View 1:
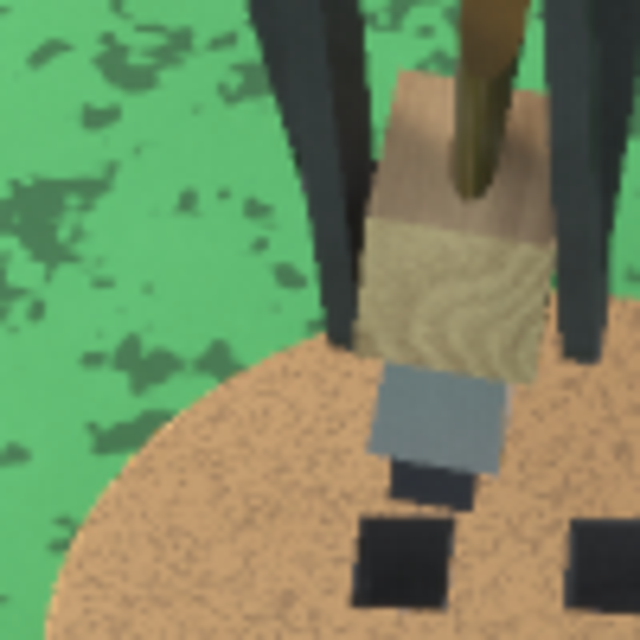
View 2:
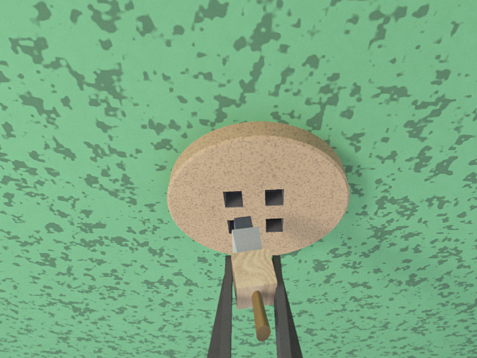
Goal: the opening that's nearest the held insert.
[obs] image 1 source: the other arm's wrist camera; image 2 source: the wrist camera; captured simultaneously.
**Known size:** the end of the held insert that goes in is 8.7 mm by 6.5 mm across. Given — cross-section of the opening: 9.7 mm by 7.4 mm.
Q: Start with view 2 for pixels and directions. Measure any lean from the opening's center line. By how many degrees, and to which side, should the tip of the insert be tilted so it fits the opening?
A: 9° to the right

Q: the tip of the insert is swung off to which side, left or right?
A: left

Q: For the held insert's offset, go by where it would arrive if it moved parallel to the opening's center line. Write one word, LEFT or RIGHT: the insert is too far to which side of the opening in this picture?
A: RIGHT

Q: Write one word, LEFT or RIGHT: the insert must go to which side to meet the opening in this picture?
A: LEFT
